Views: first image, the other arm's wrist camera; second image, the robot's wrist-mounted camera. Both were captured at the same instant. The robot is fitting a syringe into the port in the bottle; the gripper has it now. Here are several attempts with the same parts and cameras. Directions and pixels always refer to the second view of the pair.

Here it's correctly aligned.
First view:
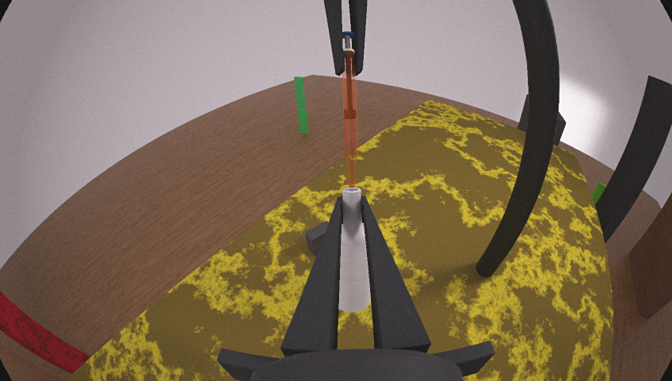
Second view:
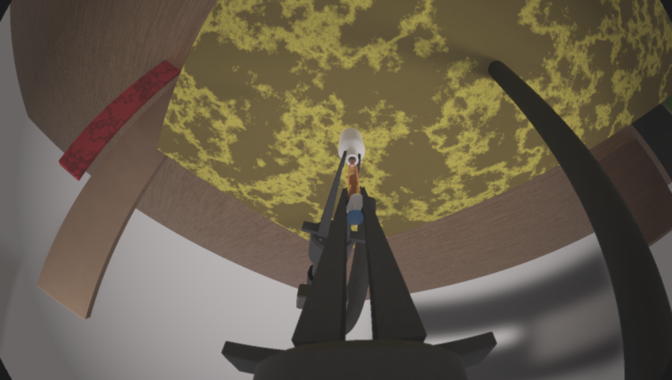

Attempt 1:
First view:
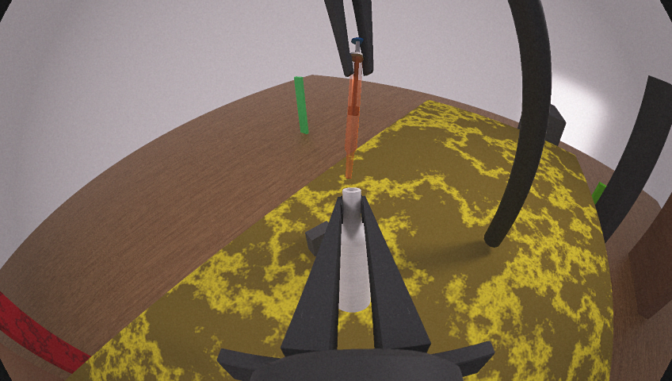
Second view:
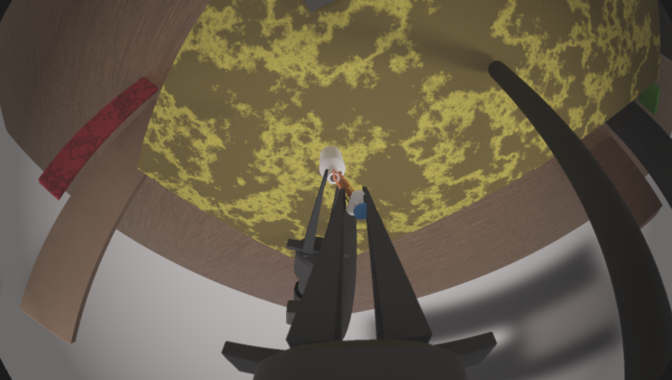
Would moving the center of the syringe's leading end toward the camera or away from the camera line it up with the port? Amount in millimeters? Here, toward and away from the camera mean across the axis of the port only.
away, 11 mm

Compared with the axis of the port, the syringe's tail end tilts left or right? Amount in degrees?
right, 7°

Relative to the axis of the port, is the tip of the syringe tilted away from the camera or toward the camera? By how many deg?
away, 3°
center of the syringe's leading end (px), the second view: x=333, y=171
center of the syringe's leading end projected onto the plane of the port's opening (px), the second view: x=333, y=169

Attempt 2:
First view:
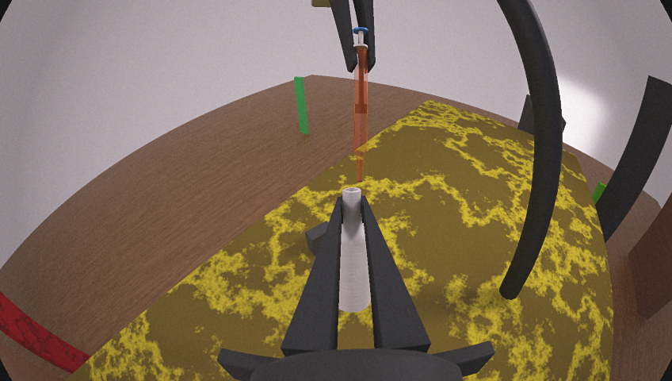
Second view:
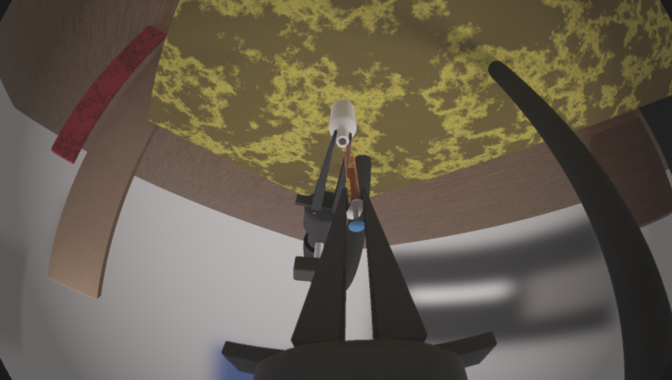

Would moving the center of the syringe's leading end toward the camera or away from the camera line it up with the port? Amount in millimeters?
toward, 1 mm

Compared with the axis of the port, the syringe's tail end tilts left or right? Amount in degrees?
right, 2°

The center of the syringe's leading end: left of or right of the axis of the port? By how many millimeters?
right, 6 mm

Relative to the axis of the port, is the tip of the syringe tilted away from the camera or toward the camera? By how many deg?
0°
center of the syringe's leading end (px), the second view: x=348, y=145
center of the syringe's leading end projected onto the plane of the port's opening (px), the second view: x=347, y=142
